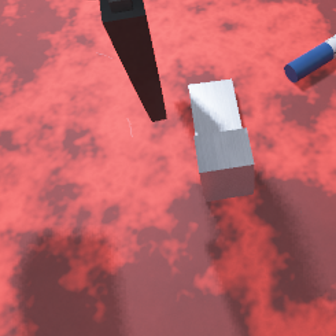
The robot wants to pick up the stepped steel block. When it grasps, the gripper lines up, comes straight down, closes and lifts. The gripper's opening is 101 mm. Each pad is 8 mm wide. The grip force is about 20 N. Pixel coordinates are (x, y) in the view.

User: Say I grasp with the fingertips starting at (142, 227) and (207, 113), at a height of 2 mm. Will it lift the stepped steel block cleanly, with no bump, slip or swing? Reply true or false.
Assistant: false
